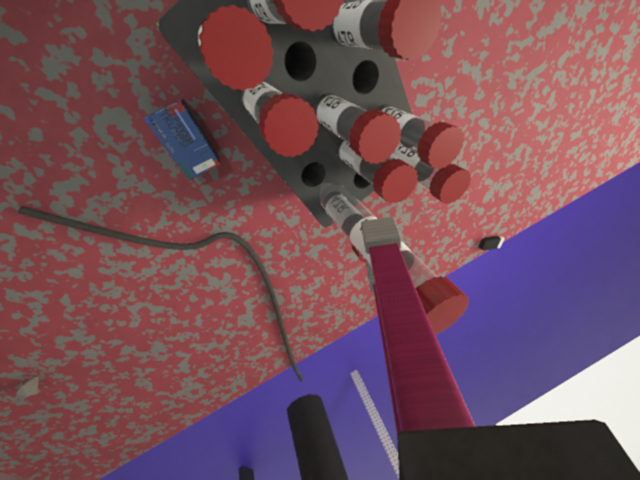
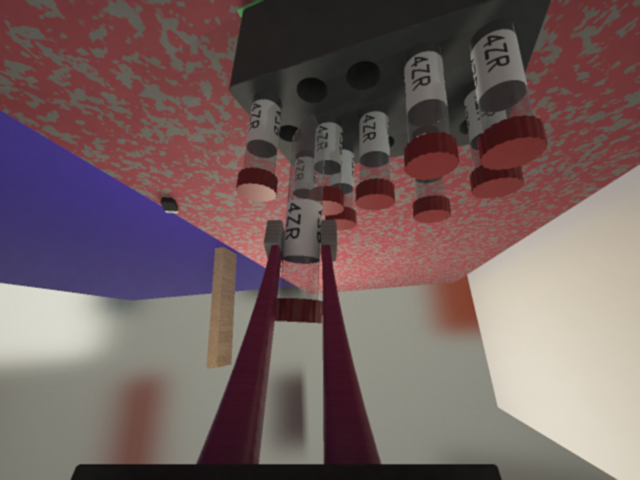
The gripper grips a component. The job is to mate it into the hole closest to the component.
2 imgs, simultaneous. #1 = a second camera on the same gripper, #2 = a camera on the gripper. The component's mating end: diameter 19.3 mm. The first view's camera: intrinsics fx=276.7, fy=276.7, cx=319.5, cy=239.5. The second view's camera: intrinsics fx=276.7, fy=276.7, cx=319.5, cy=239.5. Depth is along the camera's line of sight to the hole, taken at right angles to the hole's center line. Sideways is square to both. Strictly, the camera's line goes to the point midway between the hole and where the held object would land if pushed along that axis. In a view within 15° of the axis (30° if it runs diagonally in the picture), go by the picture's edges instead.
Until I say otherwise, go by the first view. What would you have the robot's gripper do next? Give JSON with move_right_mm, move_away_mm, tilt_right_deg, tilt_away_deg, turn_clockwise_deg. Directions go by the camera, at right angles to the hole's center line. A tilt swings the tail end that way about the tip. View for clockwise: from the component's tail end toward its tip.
{"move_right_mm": 0.0, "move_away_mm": 0.2, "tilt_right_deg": 0, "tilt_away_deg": 0, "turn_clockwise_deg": 0}

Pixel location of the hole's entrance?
(313, 174)

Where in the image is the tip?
(323, 185)

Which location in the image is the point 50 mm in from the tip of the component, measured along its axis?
(357, 222)

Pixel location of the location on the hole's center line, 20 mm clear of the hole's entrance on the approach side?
(323, 186)

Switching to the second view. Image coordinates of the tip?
(310, 116)

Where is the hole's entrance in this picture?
(312, 90)

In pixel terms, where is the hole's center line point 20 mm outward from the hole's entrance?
(310, 117)

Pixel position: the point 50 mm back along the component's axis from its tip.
(305, 190)

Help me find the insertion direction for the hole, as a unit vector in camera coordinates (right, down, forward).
[0.05, -0.96, 0.29]

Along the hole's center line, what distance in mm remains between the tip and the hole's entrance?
20 mm

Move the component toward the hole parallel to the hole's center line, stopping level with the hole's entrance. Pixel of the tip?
(312, 90)

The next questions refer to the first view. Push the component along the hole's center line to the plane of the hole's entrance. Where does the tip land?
(313, 174)
